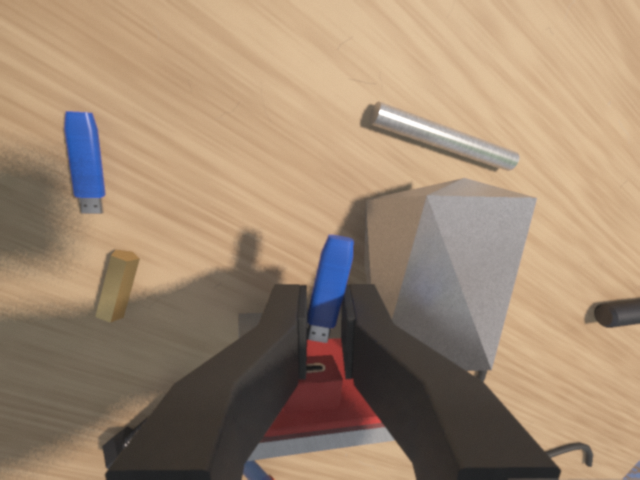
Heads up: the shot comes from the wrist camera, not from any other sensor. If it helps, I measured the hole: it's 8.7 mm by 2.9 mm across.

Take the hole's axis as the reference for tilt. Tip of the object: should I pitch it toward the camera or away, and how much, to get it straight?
Away, 2°
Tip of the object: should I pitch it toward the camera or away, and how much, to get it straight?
Away, 2°
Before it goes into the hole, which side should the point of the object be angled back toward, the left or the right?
It should be angled back toward the right.
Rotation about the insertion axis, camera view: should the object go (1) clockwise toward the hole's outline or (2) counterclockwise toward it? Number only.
2
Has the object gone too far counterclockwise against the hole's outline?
No
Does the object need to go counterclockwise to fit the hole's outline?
Yes
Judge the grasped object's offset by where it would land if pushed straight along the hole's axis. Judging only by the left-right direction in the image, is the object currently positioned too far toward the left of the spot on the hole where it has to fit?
No
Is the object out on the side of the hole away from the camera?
Yes
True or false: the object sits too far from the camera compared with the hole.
True
